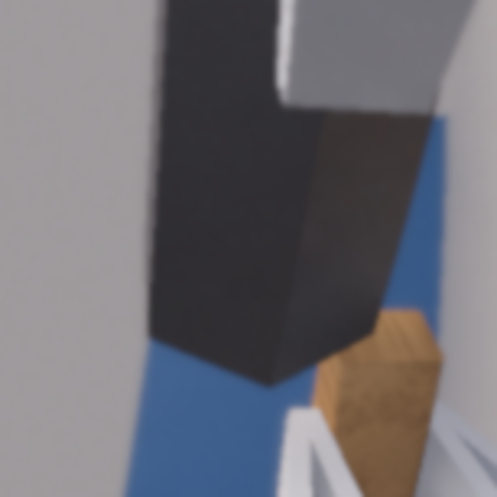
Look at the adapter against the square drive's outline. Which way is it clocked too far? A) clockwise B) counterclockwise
B
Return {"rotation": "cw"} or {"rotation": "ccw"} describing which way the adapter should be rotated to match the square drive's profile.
{"rotation": "cw"}
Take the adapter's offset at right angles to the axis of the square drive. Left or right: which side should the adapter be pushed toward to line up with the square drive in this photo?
right
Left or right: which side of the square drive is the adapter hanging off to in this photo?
left
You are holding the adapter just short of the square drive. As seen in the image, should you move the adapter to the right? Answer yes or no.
Yes
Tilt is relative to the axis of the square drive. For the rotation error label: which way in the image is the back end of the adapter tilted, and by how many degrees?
Right, 4°
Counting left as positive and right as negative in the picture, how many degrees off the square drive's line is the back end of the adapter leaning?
-4°
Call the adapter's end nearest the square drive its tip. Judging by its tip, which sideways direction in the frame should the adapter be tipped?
Right
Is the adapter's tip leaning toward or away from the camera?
It's leaning away from the camera.
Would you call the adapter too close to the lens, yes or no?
Yes
